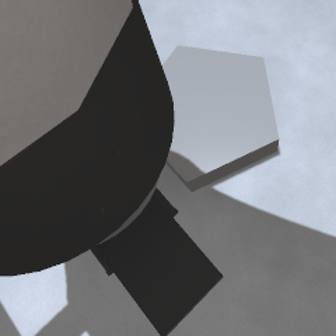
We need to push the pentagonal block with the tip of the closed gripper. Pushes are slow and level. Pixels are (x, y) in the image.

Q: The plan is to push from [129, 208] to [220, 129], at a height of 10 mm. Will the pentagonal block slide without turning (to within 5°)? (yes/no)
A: no
